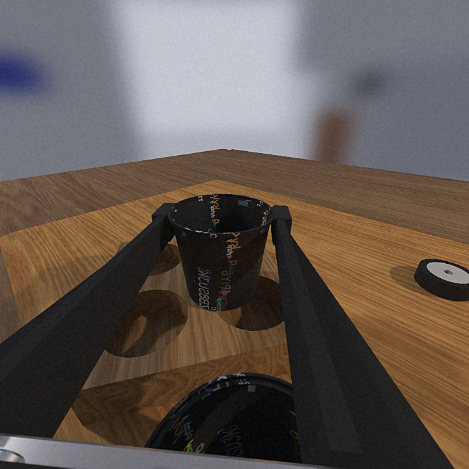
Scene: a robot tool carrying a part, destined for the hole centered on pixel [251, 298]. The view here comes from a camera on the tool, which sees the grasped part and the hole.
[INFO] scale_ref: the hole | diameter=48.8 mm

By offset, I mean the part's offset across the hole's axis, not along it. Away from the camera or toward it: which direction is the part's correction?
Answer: Toward the camera.
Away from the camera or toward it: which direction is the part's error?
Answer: Away from the camera.
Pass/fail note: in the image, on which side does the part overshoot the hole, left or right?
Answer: Left
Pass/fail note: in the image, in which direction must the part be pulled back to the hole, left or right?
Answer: Right
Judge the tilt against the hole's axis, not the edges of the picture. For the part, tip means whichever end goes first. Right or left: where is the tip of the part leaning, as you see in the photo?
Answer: left
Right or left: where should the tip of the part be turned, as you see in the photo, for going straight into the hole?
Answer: right
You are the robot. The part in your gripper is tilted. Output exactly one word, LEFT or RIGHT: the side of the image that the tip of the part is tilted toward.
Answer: LEFT
